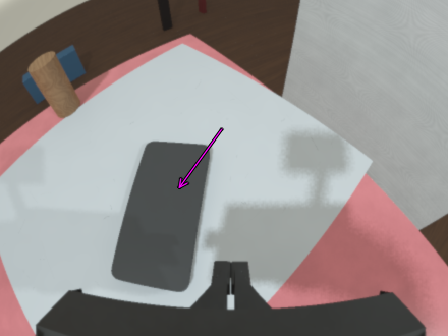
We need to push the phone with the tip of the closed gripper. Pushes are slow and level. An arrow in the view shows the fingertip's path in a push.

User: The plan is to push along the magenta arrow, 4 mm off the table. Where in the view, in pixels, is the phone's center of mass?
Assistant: [162, 208]

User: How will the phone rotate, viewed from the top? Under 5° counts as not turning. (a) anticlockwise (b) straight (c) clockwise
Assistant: b
